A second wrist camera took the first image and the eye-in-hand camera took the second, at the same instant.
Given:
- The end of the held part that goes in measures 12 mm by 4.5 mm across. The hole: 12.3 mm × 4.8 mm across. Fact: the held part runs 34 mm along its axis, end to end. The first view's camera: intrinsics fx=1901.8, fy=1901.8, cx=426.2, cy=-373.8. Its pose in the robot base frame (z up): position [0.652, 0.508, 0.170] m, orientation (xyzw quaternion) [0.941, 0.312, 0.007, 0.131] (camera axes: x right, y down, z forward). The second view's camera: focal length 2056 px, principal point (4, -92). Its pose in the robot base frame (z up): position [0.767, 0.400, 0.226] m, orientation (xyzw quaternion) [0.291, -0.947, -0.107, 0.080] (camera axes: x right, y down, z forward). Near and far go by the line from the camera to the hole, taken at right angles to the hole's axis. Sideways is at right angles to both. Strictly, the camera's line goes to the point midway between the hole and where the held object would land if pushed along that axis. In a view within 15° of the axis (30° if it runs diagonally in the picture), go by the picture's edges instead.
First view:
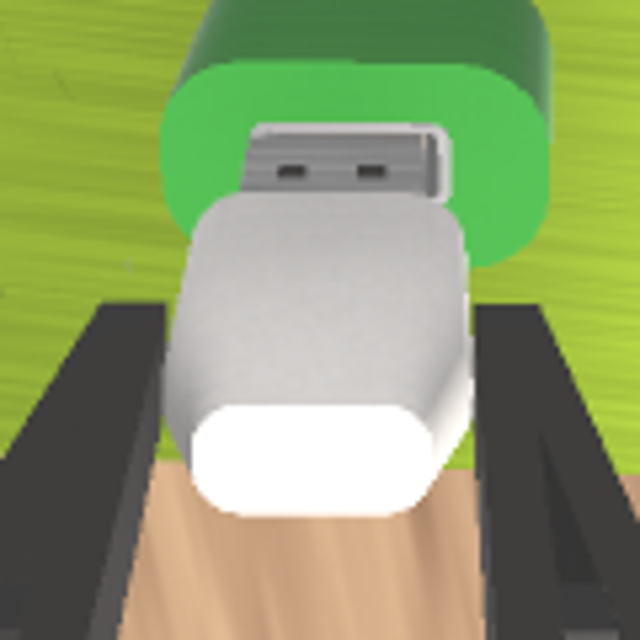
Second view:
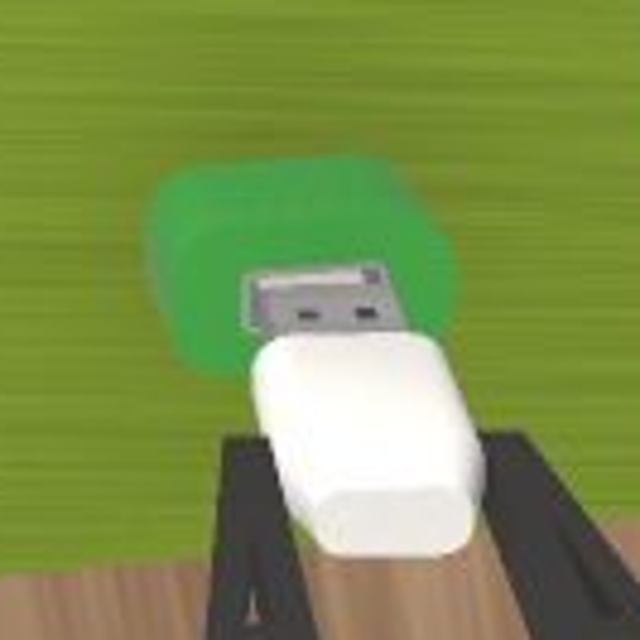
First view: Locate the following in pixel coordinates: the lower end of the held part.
(335, 164)

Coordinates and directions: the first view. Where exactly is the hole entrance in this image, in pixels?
(350, 164)

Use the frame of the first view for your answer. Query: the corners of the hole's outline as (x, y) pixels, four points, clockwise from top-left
(261, 131), (438, 134), (439, 196), (264, 193)

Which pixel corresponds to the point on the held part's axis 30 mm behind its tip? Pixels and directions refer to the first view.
(315, 419)

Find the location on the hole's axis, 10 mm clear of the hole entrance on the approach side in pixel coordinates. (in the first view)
(333, 245)

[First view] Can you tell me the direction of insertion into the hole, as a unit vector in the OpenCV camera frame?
[0.07, -0.25, 0.97]

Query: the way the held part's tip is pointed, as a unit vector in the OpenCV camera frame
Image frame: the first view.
[-0.01, -0.18, 0.98]

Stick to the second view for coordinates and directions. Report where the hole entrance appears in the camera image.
(314, 297)

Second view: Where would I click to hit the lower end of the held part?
(326, 304)

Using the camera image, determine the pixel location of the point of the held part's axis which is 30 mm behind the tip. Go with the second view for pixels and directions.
(385, 494)

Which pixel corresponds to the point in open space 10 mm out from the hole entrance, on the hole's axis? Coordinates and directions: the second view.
(340, 346)

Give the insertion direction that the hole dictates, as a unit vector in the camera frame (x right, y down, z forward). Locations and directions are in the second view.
[-0.09, -0.25, 0.96]

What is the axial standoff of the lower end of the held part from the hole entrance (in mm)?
0.8 mm

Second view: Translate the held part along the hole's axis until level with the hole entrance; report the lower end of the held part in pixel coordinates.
(324, 301)

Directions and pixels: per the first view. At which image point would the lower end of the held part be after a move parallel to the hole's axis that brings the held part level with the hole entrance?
(336, 158)

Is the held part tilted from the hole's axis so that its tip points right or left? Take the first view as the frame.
Left

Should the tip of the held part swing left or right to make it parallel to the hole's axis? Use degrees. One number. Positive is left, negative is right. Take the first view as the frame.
-3.7

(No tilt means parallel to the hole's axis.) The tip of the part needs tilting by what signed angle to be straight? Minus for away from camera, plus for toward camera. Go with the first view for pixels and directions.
+5.1°

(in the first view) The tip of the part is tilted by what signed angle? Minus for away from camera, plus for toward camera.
-5.1°
